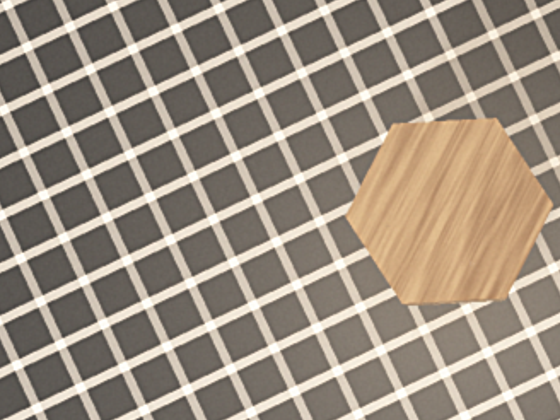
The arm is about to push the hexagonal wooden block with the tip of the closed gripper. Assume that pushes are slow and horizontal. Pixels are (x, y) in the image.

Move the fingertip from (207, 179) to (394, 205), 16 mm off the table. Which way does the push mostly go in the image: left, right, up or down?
right

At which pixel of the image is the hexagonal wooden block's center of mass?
(450, 215)

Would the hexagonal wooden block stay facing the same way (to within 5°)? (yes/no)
yes
